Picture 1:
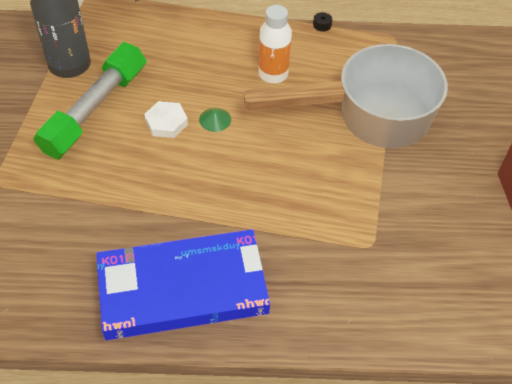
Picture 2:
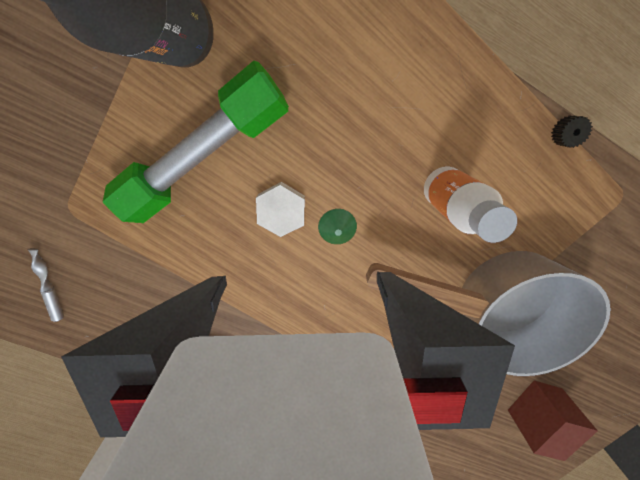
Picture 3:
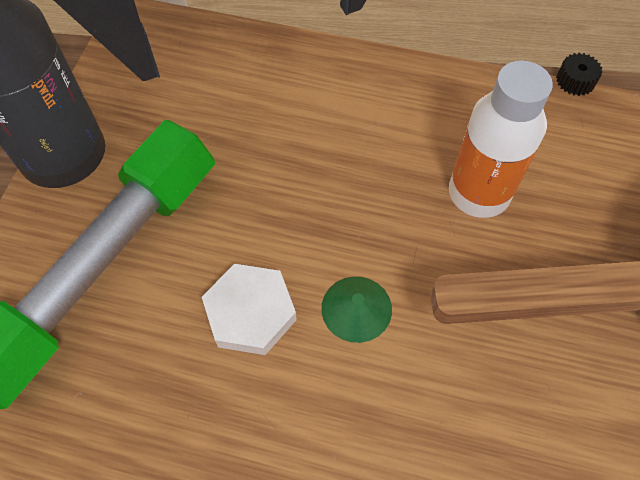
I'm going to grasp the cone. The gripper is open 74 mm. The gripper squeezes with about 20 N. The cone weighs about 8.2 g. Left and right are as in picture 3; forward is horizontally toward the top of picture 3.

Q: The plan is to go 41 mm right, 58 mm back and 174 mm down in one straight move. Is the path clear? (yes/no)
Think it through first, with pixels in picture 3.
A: Path of the gripper's tip: [253, 40] to [348, 338]
Height above the table: 187 mm to 13 mm
After 170 mm, a finger hits the pan at [441, 276].
Answer: no
